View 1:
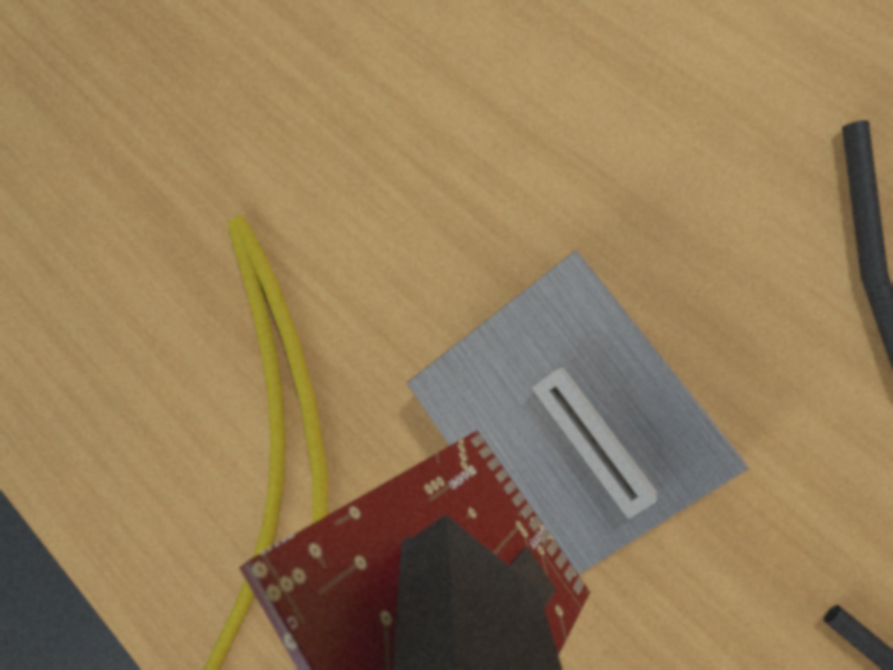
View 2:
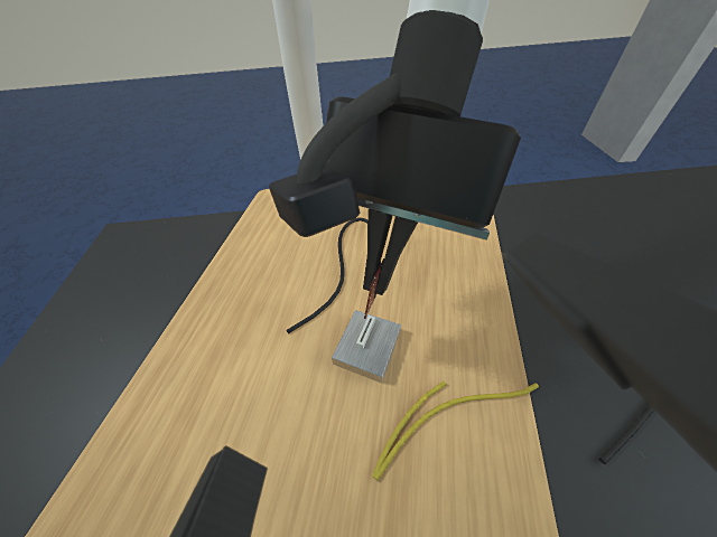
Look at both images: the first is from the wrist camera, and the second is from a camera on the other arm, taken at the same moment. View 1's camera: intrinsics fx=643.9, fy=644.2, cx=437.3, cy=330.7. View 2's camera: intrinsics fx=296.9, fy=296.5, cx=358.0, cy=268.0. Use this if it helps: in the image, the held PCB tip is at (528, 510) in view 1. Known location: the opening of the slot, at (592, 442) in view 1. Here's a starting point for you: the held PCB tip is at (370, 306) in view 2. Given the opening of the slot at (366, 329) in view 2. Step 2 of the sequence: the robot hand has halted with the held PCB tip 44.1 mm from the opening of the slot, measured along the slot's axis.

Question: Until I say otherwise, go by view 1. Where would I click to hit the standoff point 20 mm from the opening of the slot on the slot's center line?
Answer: (581, 460)
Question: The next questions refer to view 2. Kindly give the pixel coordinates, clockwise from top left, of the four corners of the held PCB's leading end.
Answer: (375, 293), (377, 294), (365, 319), (363, 318)
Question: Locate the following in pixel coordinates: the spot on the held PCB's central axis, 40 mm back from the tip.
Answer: (376, 278)
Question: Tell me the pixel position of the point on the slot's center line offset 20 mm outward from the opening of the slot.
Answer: (365, 318)
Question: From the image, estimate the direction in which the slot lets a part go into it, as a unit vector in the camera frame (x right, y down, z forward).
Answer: [0.05, 0.66, 0.75]
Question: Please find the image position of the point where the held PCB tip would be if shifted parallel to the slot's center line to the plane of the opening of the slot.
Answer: (371, 332)
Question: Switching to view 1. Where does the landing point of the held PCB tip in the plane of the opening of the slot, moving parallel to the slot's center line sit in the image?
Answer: (568, 456)
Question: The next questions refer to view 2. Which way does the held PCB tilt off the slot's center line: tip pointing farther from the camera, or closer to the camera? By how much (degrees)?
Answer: farther, 3.6°
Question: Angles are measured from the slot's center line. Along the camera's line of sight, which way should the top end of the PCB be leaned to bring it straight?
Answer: Away from the camera
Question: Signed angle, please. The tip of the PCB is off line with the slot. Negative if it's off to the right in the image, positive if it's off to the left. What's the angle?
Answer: 7.7°
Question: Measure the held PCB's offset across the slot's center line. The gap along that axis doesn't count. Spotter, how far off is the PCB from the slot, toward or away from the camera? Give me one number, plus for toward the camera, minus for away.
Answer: +2.7 mm
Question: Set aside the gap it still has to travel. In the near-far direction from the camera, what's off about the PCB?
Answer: It's too near the camera.
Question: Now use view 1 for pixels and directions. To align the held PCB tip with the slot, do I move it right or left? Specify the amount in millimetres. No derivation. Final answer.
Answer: right, 4.9 mm
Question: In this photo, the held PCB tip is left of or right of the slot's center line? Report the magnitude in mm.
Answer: left, 4.9 mm
